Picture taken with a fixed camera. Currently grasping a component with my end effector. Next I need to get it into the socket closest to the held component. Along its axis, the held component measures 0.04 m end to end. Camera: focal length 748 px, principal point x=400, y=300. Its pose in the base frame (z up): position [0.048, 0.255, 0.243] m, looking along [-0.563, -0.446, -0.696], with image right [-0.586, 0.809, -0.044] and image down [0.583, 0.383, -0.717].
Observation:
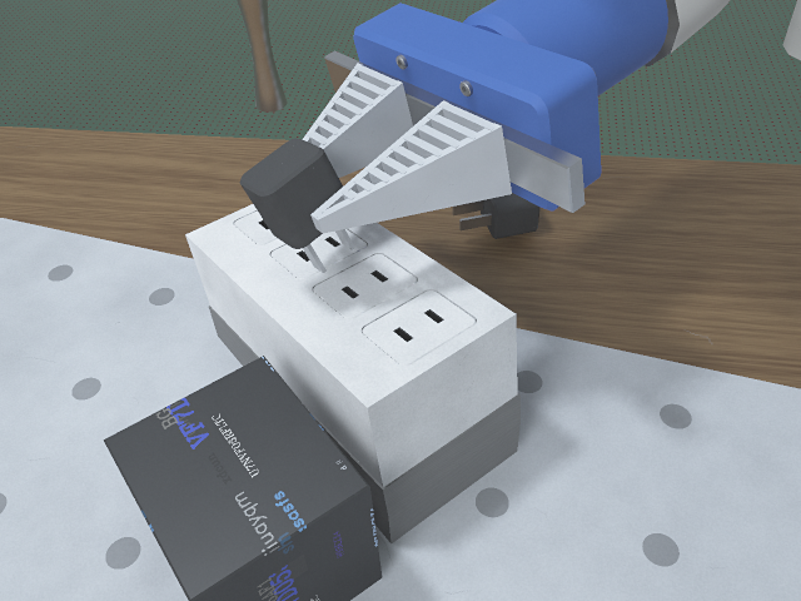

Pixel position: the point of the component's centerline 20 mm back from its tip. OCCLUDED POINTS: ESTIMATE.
x=308, y=212

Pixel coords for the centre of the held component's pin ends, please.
x=335, y=257

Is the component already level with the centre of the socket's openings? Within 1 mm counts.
no

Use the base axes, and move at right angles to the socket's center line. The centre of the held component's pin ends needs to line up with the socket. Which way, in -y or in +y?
+y

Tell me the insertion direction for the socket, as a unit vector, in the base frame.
[0.03, 0.10, -0.99]

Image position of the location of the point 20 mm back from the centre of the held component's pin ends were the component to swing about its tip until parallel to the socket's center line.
x=324, y=207

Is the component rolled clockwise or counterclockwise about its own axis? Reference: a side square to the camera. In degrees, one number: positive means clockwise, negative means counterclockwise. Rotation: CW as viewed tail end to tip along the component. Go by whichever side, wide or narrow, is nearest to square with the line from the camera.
-16

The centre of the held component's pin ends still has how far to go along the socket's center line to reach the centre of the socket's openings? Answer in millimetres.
13.2 mm

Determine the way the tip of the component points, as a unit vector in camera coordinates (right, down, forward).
[0.37, 0.69, 0.62]

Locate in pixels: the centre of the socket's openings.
x=364, y=284

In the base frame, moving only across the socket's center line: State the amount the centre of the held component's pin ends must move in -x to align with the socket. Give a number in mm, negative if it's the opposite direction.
5.9

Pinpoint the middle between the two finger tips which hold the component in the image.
x=295, y=208

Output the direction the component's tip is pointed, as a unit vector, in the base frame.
[-0.17, 0.29, -0.94]

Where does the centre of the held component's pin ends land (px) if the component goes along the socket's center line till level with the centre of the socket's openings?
x=341, y=288

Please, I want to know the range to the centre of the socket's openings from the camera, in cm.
26.3 cm

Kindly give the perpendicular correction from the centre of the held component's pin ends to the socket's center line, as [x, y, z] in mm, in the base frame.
[-5.9, 6.0, 0.4]

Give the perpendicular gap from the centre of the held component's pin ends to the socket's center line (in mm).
8.4
